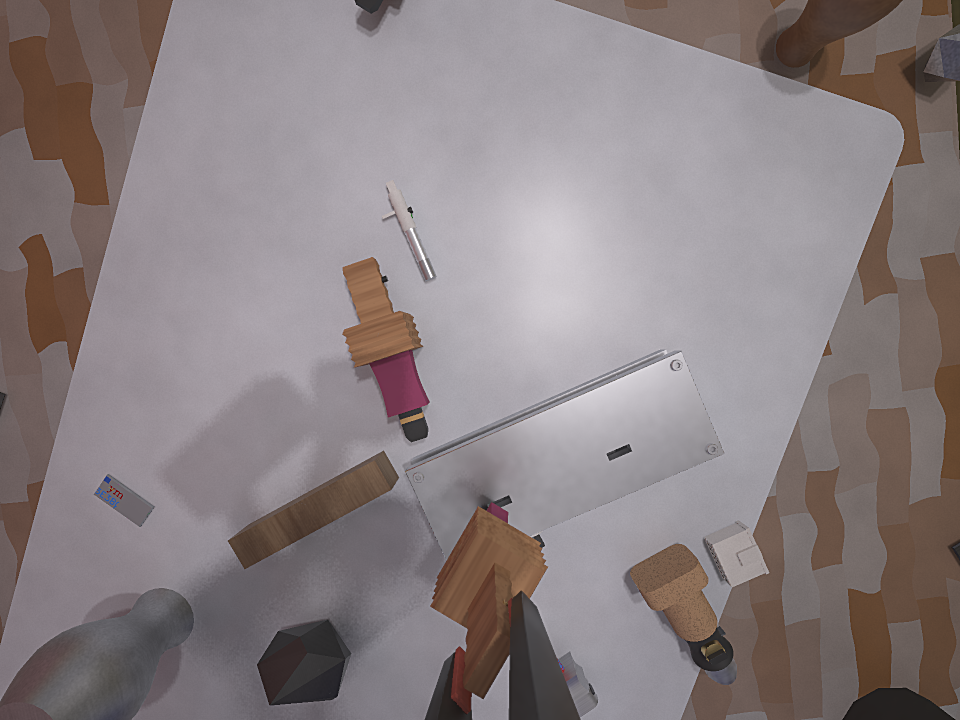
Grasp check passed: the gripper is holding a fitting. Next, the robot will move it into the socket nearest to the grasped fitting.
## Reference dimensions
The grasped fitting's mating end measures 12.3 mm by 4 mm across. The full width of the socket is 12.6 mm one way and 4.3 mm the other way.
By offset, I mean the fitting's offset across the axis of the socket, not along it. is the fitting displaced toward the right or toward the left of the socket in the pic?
toward the left
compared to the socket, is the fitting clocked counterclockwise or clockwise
counterclockwise
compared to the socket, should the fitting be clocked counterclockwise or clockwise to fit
clockwise
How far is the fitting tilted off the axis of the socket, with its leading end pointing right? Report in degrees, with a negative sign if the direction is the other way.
0
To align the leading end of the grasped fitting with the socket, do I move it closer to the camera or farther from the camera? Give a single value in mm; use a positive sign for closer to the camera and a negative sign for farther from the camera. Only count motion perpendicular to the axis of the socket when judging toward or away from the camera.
3.5
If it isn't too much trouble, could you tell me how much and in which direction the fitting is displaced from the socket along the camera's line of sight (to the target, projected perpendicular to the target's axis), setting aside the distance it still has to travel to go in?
3.5 mm away from the camera
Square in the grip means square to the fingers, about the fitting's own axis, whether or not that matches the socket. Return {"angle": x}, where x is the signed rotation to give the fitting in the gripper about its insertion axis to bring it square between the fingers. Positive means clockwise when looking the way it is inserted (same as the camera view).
{"angle": 17}
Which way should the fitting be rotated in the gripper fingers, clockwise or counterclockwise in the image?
Clockwise
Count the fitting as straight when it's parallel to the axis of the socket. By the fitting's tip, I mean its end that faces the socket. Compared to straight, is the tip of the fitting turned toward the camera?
No
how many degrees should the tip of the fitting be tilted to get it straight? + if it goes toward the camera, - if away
+4°
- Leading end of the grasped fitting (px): [487, 513]
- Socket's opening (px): [499, 503]
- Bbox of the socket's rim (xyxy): [486, 495, 512, 512]
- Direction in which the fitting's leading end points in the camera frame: [0.01, 0.01, 1.00]
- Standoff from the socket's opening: 3.4 mm
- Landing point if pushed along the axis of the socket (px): [487, 510]
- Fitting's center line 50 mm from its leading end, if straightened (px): [488, 572]
